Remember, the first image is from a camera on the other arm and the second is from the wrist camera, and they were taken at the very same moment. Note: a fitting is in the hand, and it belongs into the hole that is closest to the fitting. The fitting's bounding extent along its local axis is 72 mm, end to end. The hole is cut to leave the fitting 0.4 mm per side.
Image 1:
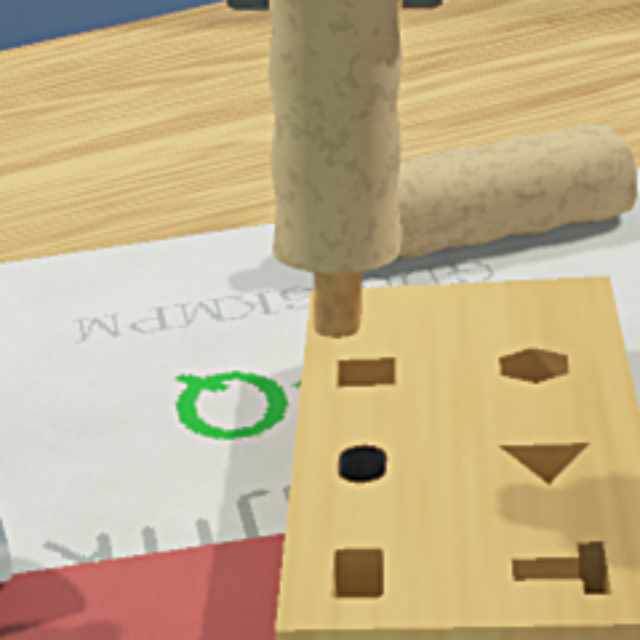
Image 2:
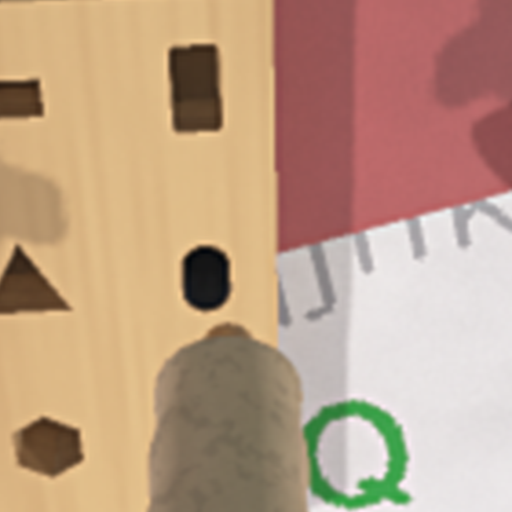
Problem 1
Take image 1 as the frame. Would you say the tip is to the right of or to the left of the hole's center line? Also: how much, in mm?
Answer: 2.1 mm left
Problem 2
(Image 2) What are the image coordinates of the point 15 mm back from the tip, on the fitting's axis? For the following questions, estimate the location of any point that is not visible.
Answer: (228, 425)
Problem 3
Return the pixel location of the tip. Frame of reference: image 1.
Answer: (337, 323)
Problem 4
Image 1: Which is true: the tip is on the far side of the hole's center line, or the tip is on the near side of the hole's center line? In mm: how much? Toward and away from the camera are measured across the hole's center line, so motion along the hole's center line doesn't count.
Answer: 2.0 mm to the near side
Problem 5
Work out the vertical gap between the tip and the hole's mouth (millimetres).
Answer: 25.4
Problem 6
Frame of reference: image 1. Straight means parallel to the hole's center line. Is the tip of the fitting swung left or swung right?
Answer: It's swung left.
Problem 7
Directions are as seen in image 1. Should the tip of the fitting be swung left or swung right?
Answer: It should be swung right.
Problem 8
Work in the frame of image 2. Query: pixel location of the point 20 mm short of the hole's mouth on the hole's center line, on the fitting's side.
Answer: (212, 348)
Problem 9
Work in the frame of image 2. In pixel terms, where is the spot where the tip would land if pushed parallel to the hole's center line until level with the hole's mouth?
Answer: (218, 265)
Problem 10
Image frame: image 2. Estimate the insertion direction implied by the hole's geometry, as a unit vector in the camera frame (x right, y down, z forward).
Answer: [-0.06, -0.53, 0.84]
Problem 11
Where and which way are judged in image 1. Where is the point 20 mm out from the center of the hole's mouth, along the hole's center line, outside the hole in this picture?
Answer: (354, 348)
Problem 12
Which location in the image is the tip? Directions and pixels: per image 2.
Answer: (228, 355)
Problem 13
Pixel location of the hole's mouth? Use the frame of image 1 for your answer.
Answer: (362, 463)
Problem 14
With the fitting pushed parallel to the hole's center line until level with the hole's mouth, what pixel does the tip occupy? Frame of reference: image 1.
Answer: (349, 471)
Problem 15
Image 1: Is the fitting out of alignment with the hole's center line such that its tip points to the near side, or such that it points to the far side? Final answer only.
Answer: Near side
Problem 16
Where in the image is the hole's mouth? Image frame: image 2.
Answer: (206, 278)
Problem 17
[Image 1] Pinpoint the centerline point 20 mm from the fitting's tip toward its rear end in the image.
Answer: (336, 195)
